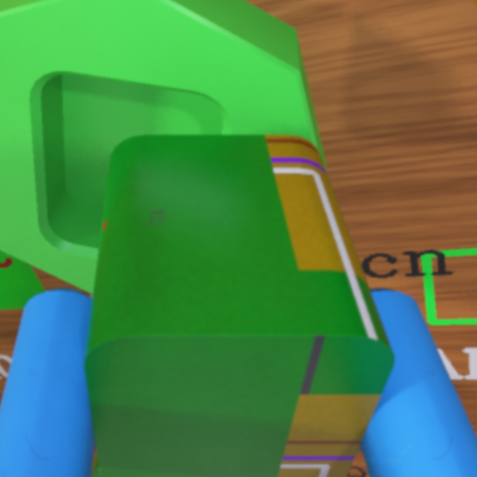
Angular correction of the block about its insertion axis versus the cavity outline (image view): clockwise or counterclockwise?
clockwise
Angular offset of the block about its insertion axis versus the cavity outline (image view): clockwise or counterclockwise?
counterclockwise
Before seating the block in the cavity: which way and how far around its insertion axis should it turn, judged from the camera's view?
clockwise 4°
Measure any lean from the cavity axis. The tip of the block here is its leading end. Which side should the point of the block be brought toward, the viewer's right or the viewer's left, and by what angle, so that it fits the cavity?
The viewer's right, 10°
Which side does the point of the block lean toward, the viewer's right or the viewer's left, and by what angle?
The viewer's left, 10°
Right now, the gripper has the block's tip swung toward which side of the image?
Left
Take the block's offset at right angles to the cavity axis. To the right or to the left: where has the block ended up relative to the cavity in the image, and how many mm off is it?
To the right, 20.9 mm
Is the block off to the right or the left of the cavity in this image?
The right
